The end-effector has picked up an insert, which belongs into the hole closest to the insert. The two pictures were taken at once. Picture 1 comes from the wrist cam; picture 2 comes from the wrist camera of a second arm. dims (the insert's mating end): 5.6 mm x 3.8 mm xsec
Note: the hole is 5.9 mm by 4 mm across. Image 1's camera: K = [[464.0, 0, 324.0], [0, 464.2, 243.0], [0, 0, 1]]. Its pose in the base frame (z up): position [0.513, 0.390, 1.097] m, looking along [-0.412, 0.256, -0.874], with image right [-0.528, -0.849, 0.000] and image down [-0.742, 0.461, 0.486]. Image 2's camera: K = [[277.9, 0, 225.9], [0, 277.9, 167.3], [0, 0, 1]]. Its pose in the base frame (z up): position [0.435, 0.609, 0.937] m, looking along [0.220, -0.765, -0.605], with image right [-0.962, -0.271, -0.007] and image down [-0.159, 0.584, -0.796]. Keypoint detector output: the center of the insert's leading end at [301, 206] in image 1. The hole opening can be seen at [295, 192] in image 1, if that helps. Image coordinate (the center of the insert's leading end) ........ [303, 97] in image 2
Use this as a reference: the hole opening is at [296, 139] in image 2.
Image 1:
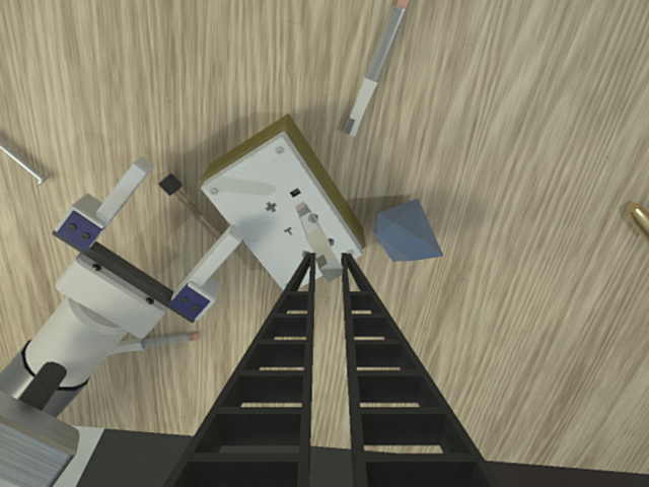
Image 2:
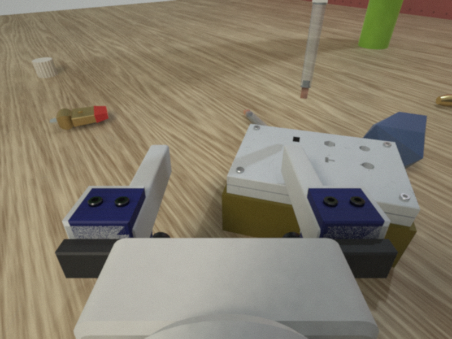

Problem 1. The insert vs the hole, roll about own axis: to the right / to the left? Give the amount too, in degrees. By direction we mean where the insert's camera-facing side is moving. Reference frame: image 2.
left, 1°
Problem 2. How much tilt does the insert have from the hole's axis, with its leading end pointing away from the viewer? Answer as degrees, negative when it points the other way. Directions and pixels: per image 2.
-13
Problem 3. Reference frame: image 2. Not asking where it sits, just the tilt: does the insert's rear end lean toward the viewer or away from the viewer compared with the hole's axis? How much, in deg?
away, 13°
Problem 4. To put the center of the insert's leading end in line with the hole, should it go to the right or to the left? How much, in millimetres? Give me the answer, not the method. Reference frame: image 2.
left, 0.2 mm
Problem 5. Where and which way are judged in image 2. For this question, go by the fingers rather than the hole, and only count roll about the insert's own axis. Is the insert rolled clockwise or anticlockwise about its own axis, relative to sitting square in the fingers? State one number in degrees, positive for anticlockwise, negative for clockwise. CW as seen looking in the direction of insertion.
31
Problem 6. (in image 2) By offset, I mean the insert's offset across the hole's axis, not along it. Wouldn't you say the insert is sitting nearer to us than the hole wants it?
No
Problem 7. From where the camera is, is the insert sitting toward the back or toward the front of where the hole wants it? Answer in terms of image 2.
back
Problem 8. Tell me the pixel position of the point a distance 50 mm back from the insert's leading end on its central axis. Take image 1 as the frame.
[317, 241]
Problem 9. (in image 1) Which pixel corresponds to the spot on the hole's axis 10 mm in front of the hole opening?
[294, 199]
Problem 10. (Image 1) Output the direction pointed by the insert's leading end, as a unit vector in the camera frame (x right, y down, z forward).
[-0.19, -0.37, 0.91]
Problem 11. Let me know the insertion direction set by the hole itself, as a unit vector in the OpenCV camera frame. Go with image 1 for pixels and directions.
[0.00, -0.49, 0.87]
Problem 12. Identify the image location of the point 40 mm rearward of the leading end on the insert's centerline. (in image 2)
[317, 17]
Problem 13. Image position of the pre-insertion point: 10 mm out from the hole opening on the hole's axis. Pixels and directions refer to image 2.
[298, 124]
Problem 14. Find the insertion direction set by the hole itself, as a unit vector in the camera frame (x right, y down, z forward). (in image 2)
[0.01, 0.80, 0.61]
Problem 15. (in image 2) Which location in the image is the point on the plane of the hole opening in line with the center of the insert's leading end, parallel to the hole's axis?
[297, 135]
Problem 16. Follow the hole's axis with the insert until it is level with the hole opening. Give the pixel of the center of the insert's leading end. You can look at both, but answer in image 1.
[302, 188]
